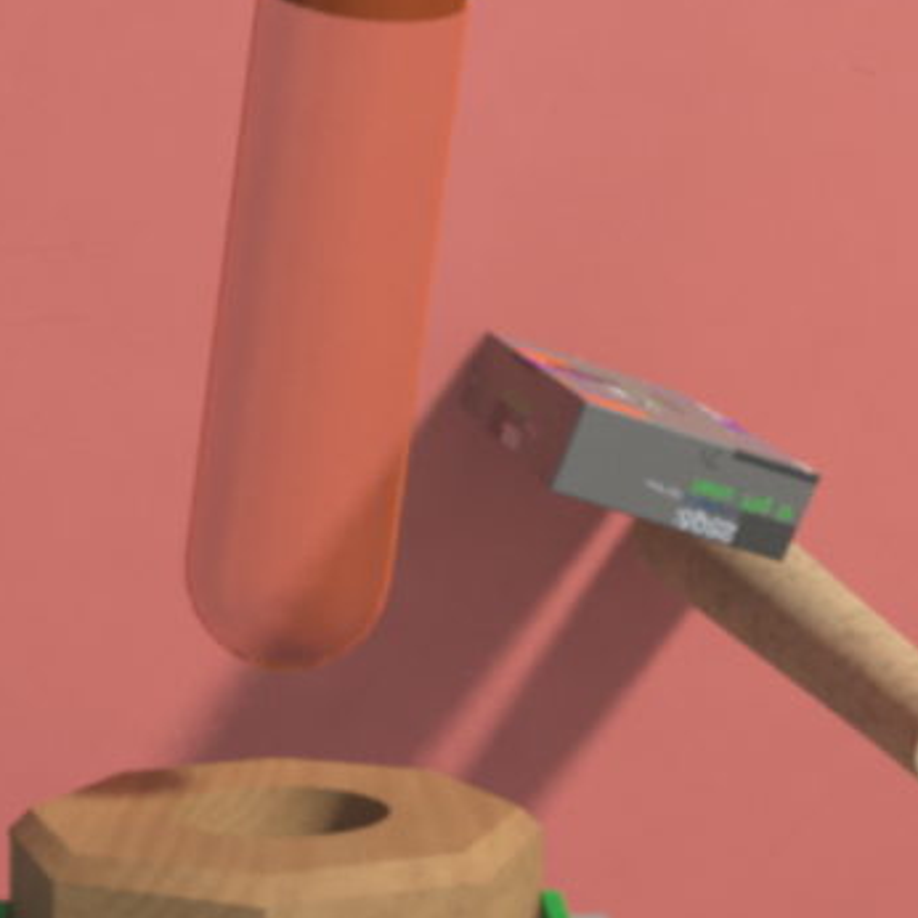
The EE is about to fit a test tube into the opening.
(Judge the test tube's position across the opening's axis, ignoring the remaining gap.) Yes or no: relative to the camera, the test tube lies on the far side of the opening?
No
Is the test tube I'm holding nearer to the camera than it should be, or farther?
It's nearer than it should be.
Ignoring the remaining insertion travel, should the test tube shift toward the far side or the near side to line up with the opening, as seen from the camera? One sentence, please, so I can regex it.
It should shift toward the far side.
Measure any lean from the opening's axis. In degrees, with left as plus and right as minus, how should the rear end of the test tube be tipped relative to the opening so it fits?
+8°
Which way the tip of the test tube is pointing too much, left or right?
It points too much to the left.
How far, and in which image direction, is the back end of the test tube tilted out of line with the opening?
8° to the right
